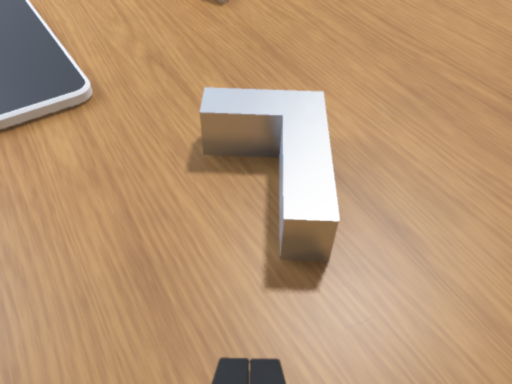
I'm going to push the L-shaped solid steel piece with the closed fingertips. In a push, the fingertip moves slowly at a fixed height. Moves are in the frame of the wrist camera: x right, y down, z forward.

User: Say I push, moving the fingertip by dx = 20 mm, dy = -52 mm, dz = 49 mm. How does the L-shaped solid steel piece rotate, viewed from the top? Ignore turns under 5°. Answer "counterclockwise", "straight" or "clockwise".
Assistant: counterclockwise

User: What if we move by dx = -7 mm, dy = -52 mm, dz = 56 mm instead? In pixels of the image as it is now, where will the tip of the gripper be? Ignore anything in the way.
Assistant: (234, 203)

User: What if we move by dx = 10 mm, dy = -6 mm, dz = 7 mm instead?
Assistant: (282, 351)

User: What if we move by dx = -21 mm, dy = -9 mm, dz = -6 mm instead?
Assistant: (175, 360)

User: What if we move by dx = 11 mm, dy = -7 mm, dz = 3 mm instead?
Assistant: (284, 353)
